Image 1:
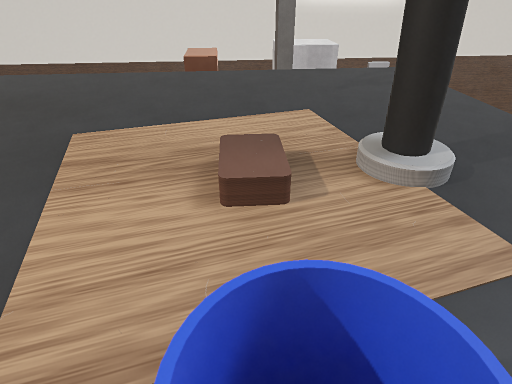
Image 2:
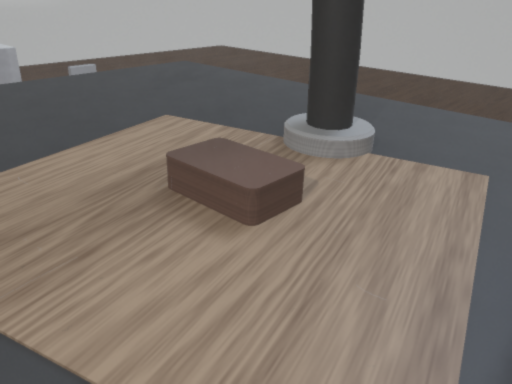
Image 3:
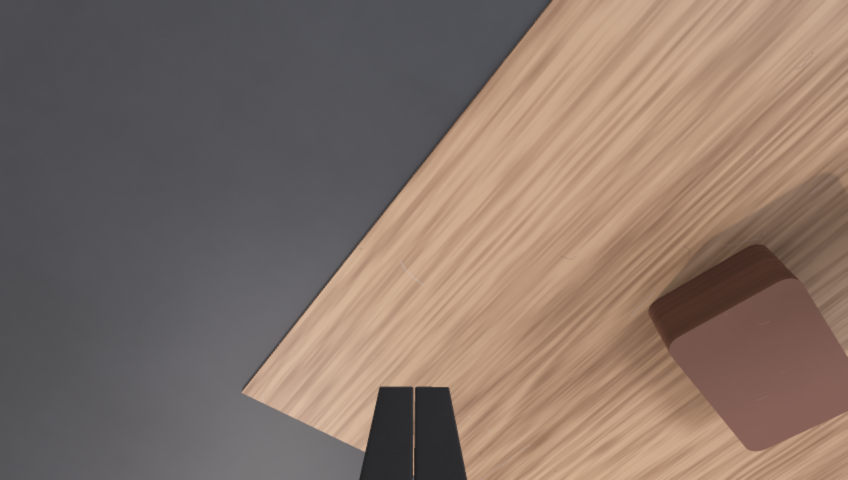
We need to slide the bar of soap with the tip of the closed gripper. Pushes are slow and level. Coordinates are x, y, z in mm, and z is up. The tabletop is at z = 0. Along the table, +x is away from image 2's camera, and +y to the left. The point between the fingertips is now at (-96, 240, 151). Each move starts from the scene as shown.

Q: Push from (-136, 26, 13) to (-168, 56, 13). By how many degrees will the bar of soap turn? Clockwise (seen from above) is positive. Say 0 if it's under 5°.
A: 0

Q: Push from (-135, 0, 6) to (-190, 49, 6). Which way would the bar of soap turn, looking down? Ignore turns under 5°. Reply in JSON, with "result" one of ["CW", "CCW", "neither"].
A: {"result": "CW"}

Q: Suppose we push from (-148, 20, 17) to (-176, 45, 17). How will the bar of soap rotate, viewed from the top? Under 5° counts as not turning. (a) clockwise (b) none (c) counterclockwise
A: a

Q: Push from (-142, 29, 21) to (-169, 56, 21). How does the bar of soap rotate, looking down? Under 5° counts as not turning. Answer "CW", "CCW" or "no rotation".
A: no rotation

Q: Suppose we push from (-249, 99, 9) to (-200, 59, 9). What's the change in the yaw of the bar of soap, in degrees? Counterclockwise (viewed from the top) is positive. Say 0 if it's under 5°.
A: 26

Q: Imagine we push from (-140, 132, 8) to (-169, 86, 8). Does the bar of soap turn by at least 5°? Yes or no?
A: No

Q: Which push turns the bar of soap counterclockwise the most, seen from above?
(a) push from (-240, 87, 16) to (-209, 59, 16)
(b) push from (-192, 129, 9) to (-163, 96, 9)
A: (a)

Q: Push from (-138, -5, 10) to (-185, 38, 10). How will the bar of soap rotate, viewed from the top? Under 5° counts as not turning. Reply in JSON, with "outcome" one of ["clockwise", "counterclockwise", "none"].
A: {"outcome": "clockwise"}

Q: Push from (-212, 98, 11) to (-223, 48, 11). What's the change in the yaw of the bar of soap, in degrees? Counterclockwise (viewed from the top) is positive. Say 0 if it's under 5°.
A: 19

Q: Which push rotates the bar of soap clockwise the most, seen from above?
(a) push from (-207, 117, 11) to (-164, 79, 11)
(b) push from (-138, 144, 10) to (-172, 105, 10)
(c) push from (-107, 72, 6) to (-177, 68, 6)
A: (a)

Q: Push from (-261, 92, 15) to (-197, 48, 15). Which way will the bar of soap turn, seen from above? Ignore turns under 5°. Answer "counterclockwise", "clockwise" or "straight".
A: counterclockwise
